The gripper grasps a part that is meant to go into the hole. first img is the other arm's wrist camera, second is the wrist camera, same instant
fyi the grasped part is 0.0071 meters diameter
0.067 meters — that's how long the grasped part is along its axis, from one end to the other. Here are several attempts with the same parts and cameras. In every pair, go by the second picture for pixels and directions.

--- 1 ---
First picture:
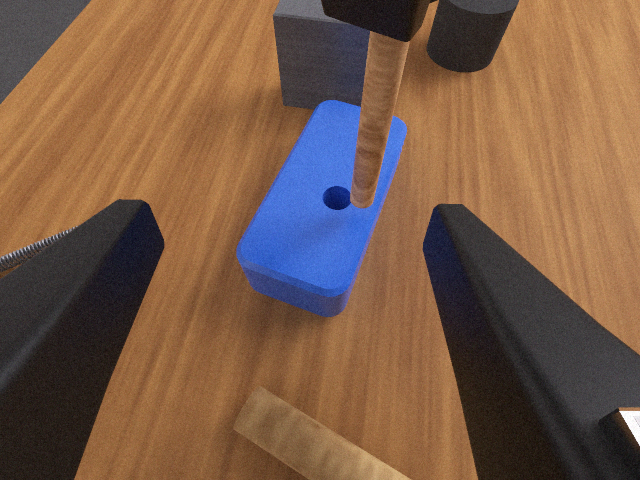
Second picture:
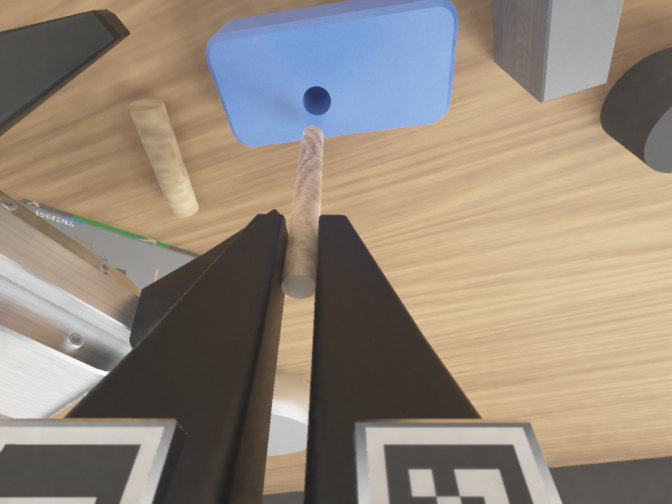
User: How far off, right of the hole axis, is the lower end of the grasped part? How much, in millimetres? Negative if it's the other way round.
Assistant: -0.3
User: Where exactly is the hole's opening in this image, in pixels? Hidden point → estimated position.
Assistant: [316, 101]
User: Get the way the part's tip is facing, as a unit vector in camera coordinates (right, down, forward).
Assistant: [-0.01, -0.70, 0.71]

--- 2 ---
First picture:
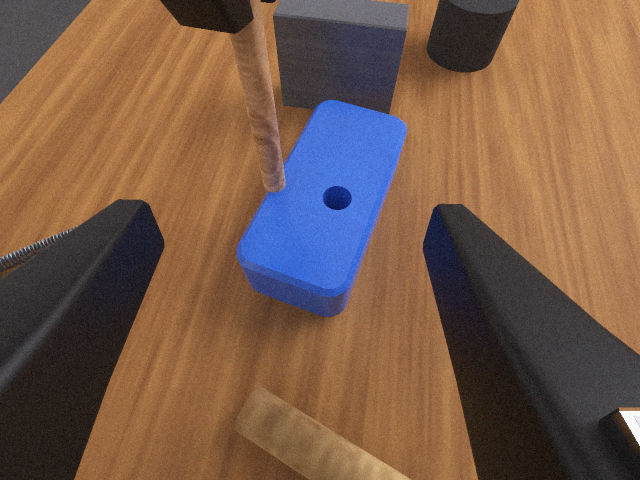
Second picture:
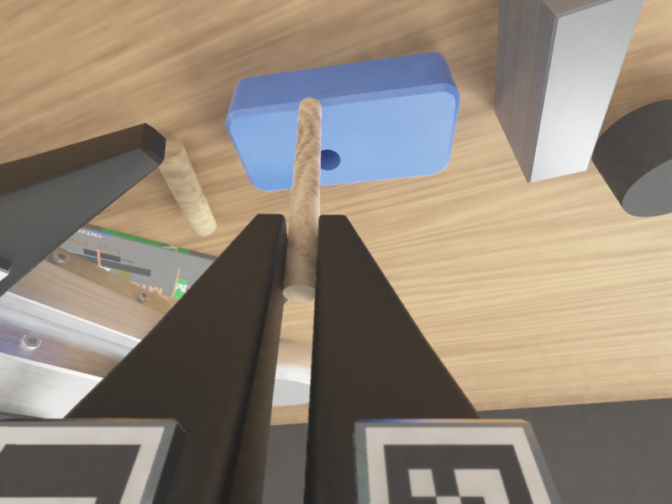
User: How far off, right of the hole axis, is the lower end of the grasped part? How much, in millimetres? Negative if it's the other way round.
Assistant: -6.5
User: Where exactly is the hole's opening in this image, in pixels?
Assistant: [327, 160]
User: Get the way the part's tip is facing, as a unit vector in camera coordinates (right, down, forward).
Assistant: [-0.01, -0.82, 0.58]

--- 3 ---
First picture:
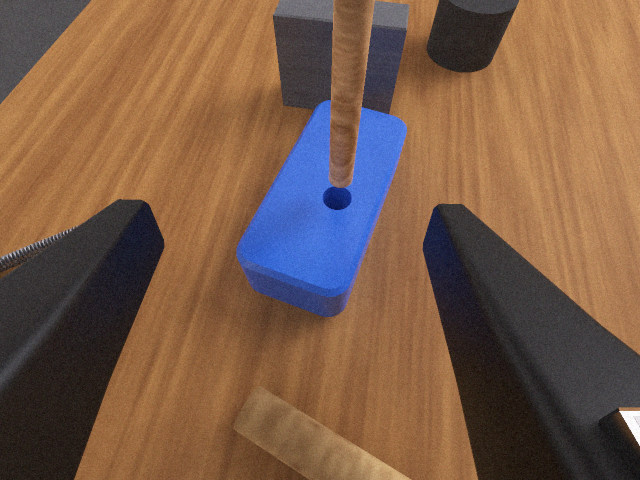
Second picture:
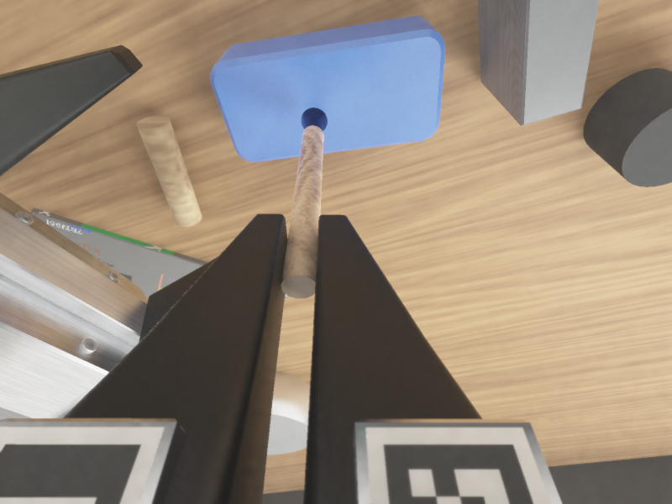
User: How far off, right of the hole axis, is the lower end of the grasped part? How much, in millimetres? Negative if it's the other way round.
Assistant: 0.1
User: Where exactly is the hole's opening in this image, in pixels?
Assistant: [314, 121]
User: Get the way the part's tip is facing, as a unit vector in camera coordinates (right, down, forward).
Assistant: [-0.01, -0.70, 0.71]

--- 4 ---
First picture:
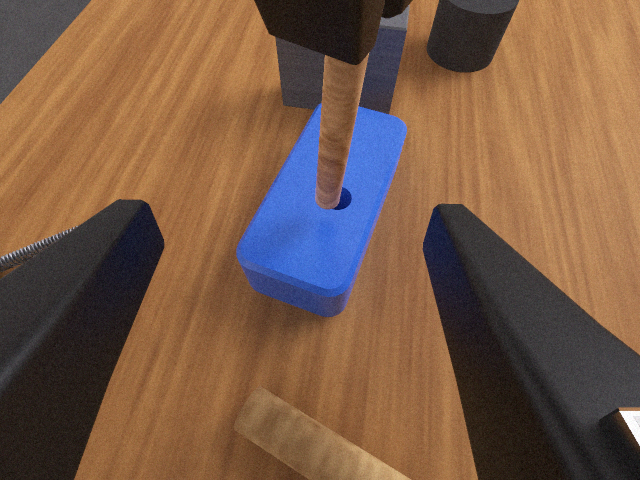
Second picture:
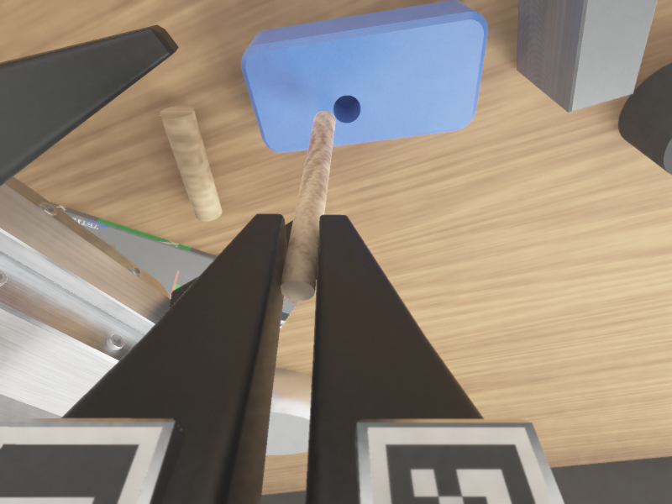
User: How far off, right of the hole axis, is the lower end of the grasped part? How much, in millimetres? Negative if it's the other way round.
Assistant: -7.5
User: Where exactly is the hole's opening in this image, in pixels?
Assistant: [346, 109]
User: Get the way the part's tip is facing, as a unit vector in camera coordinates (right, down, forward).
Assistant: [0.06, -0.76, 0.64]
